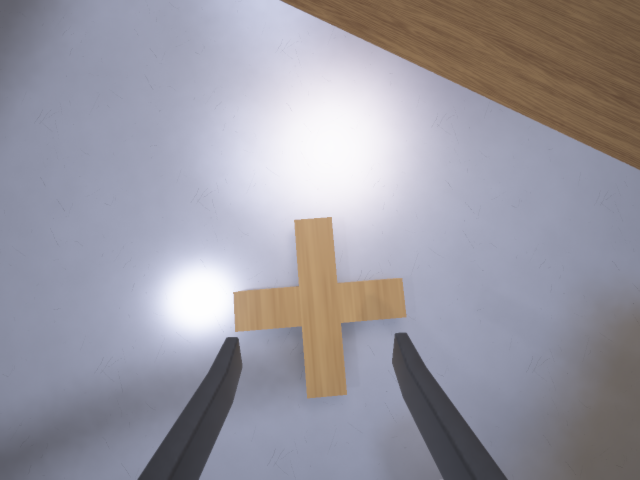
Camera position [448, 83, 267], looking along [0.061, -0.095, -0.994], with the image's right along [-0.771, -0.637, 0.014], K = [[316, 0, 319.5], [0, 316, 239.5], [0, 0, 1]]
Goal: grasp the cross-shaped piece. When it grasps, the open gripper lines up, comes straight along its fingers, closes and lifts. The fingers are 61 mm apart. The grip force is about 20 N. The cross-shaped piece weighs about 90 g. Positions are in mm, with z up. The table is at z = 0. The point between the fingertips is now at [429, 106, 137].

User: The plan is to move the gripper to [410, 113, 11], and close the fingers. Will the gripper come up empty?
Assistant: No.

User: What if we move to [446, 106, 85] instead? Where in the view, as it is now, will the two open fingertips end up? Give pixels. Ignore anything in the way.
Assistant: [239, 310] and [346, 307]

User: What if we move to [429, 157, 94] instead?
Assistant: [194, 412] and [312, 408]

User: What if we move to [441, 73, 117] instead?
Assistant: [276, 269] and [405, 266]

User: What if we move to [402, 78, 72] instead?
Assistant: [328, 319] and [429, 316]
